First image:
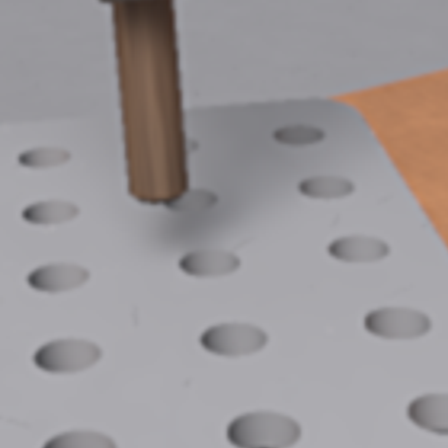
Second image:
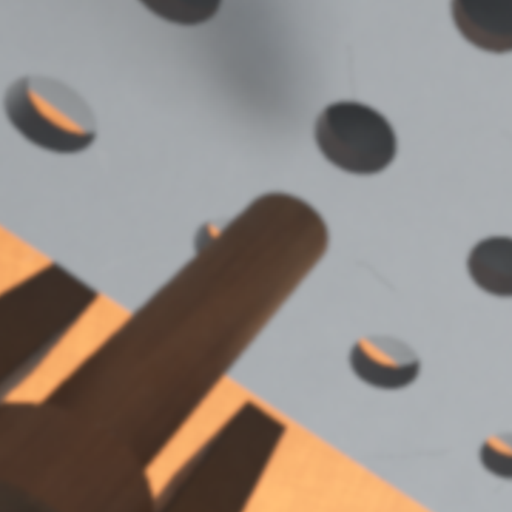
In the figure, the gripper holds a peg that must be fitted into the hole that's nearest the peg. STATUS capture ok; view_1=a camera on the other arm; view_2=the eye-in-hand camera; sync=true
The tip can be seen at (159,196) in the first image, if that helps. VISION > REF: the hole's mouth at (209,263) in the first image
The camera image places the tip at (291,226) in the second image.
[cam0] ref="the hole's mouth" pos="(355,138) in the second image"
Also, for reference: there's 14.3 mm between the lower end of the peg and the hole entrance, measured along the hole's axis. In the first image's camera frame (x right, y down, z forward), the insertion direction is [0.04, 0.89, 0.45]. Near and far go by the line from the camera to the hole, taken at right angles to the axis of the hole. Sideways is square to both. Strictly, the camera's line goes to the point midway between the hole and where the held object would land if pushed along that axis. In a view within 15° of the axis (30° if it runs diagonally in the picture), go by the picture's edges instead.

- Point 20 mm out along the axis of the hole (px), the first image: (206,162)
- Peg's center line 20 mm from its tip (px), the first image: (150,86)
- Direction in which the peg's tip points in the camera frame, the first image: [0.08, 0.94, 0.34]
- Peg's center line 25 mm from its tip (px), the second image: (204,319)
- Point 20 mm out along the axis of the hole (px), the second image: (320,206)
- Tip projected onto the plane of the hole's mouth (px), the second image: (318,176)
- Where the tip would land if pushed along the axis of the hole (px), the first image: (163,268)
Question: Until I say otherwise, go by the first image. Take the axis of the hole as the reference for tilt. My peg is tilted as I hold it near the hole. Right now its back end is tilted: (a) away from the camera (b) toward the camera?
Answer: a
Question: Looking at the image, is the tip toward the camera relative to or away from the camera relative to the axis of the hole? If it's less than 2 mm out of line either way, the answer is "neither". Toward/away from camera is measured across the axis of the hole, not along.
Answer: neither
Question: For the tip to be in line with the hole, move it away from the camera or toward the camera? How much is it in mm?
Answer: Away, 1.3 mm
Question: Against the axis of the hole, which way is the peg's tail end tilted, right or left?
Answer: Left
